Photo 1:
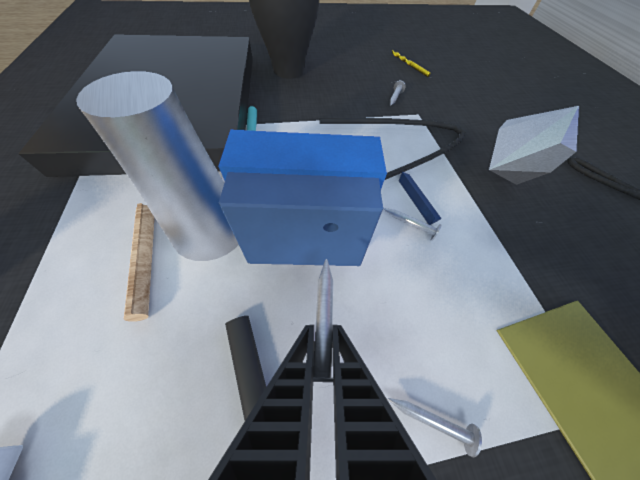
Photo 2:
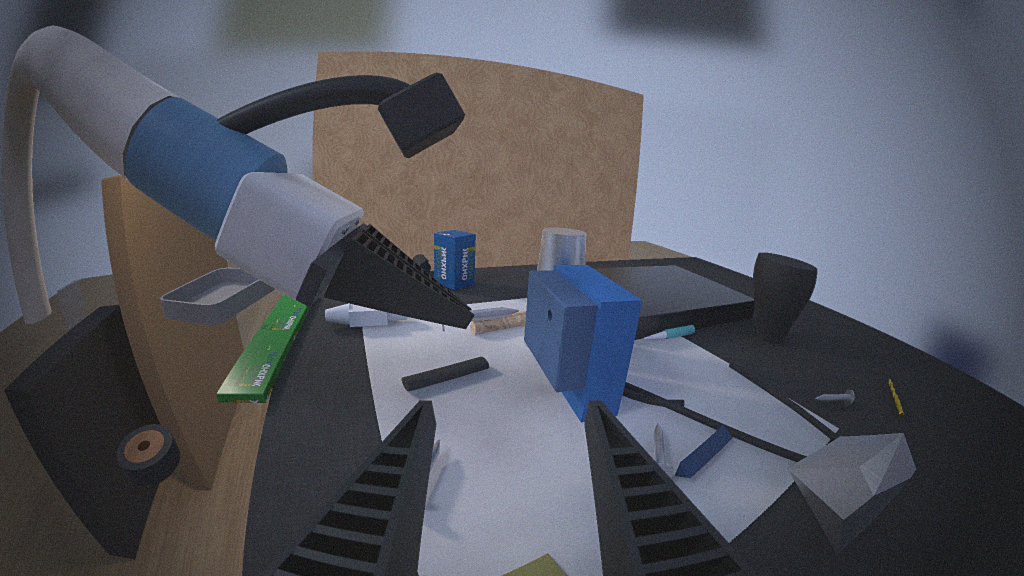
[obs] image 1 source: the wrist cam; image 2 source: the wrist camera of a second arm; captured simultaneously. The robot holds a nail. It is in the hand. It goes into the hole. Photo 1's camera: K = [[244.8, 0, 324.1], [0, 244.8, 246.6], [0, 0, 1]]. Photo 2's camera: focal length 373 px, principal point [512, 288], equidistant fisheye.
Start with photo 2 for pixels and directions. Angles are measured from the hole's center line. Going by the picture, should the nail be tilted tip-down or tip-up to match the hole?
tip-down
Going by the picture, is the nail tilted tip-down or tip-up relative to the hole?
tip-up
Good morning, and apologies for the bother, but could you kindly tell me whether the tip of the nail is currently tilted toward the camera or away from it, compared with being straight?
Toward
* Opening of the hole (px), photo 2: [549, 315]
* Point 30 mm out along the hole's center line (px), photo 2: [494, 318]
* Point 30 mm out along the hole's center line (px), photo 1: [331, 296]
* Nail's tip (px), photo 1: [326, 259]
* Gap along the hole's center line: 17 mm
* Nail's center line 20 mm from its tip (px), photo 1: [324, 314]
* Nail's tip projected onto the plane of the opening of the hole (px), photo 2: [549, 309]
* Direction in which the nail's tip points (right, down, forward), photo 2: [0.98, -0.10, 0.19]
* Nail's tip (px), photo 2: [518, 310]
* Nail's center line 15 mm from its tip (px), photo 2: [490, 313]
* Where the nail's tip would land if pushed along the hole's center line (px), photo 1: [326, 223]
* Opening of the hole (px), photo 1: [330, 227]
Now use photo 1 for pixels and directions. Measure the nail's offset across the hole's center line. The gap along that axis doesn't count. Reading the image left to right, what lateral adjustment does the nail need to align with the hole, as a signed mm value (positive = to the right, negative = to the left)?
+2 mm
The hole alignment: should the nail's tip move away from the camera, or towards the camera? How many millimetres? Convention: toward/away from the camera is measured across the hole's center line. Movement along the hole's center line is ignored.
3 mm away
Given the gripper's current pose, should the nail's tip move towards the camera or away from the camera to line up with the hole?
Away
